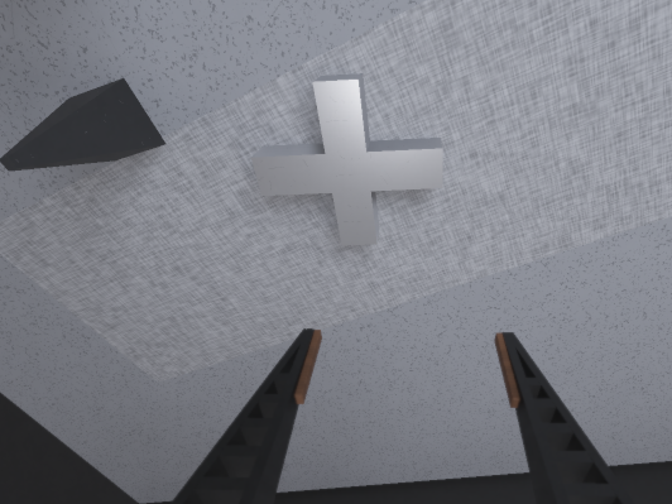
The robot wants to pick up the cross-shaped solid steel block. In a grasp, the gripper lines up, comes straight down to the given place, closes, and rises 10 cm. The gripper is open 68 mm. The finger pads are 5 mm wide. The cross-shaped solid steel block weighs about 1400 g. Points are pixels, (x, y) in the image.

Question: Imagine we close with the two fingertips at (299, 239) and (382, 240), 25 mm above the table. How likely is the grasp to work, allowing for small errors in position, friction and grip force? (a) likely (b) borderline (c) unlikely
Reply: c
